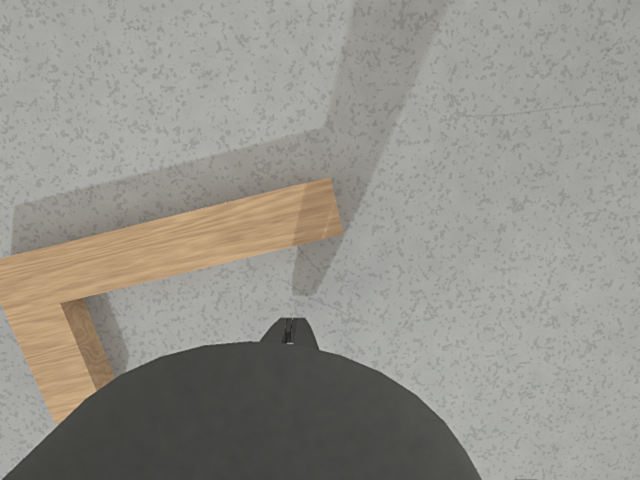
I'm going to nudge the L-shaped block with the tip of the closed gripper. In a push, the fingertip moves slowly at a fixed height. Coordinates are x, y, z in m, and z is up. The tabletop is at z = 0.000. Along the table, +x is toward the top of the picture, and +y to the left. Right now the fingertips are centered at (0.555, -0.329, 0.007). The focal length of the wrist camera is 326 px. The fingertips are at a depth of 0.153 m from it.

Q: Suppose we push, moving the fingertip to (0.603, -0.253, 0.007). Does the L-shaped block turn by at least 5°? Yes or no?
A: Yes
